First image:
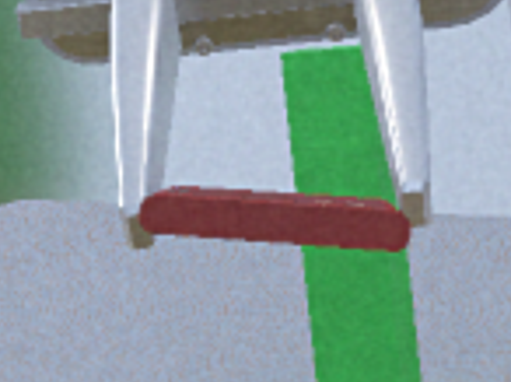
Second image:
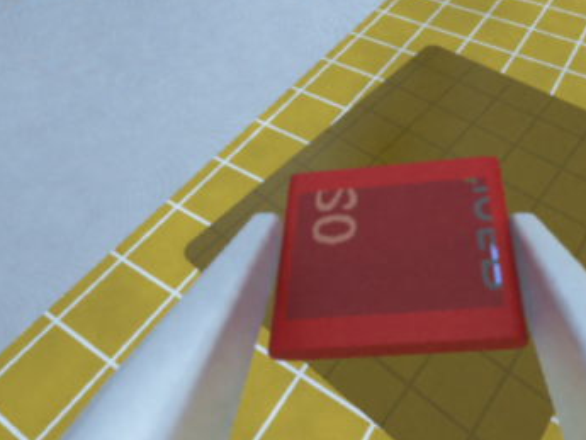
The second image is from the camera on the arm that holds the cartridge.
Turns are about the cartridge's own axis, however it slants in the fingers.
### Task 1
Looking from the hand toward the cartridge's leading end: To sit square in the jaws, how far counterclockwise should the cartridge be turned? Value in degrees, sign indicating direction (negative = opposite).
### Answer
-9
